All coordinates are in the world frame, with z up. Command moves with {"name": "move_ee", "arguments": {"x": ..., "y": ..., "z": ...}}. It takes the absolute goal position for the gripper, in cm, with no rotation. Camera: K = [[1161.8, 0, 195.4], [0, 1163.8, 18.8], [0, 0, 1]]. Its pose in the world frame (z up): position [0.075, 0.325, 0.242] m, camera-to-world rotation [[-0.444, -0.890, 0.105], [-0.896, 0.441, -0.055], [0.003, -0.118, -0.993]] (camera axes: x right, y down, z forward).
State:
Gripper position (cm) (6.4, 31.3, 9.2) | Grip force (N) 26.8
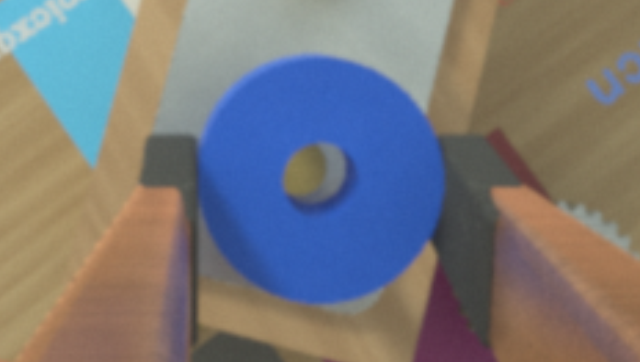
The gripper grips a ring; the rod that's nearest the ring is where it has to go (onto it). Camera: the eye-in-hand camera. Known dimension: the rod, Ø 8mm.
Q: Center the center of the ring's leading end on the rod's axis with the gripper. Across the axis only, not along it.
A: {"name": "move_ee", "arguments": {"x": 6.4, "y": 31.3, "z": 9.2}}
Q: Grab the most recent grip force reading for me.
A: 26.8 N
